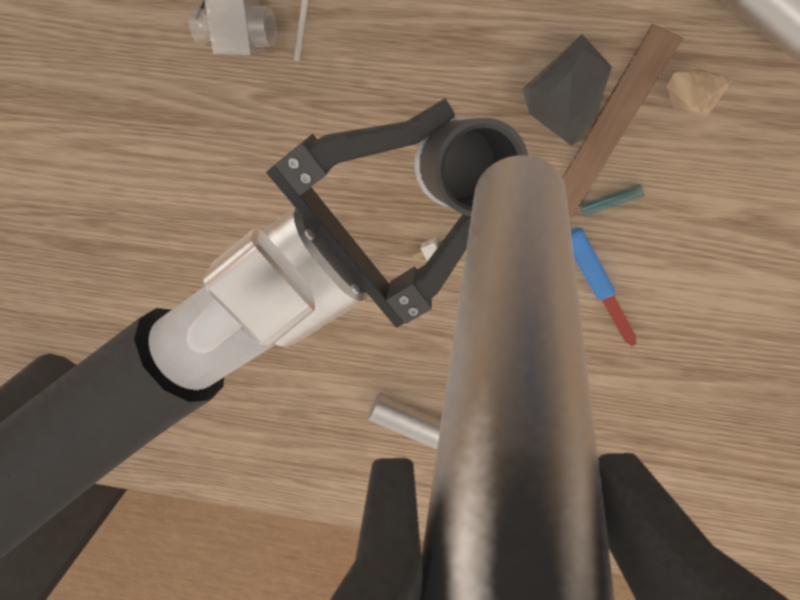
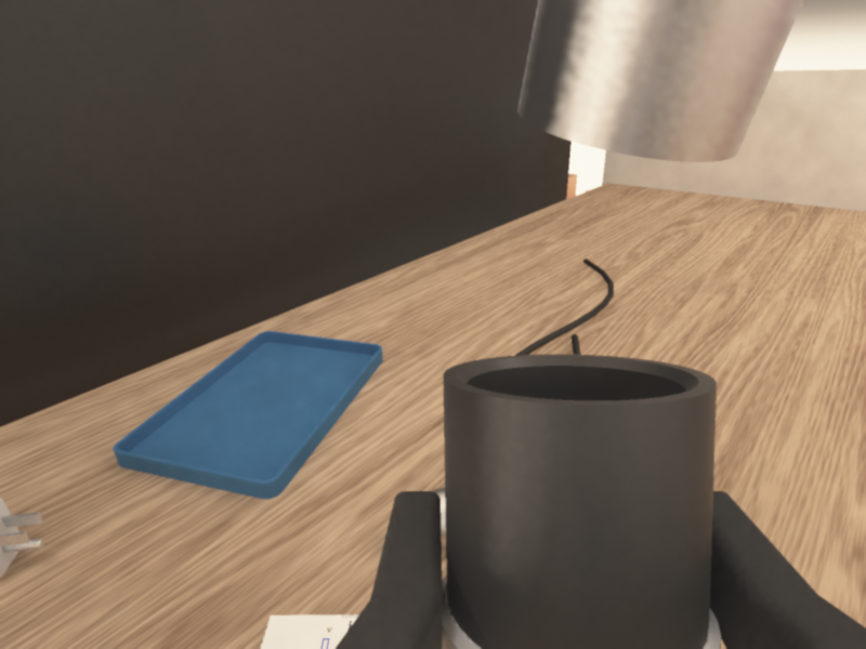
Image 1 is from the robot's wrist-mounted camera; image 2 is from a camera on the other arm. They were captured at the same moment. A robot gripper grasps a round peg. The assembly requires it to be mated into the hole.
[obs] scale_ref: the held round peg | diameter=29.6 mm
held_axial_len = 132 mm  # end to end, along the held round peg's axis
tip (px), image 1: [519, 197]
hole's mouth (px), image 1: [482, 169]
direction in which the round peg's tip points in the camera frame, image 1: [0.18, -0.66, 0.73]
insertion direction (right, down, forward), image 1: [-0.15, -0.32, 0.94]
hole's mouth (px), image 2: [571, 373]
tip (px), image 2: [623, 126]
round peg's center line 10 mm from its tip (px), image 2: [648, 45]
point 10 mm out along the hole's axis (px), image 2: [571, 306]
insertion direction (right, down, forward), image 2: [0.02, 1.00, 0.09]
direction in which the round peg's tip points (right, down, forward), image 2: [-0.11, 0.82, 0.56]
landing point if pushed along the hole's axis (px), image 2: [620, 375]
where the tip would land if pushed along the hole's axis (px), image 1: [486, 186]
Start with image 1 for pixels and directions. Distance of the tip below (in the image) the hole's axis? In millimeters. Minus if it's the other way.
5.8
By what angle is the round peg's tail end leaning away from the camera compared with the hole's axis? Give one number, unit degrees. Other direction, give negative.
-13
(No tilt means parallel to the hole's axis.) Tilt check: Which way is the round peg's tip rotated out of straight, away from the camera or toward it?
The tip is rotated 13° away from the camera.
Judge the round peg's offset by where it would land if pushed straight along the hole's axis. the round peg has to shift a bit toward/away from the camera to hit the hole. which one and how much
toward, 3.7 mm
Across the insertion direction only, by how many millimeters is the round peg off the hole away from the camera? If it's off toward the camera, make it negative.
+3.7 mm
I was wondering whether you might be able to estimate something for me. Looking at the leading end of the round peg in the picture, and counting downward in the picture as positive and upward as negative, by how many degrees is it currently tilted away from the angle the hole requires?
-27°
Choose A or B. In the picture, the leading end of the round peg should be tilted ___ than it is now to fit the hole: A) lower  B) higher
A
